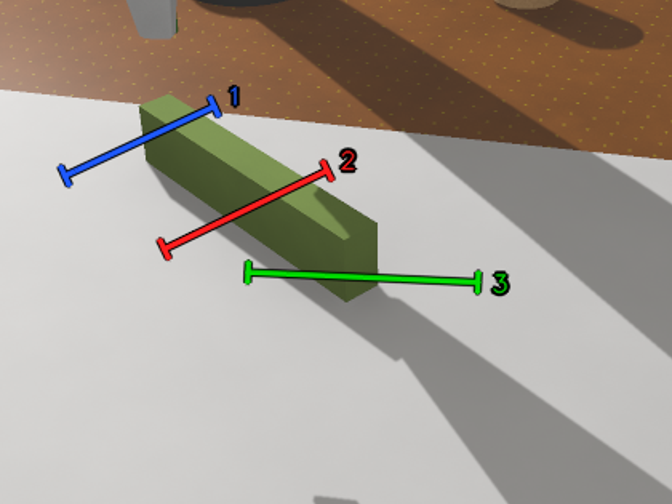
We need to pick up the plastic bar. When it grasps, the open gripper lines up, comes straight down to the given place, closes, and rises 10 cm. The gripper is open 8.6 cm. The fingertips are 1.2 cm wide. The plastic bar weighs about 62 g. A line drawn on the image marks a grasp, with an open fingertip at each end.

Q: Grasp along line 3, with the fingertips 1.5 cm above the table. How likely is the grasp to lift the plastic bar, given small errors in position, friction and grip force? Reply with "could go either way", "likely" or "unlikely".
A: unlikely
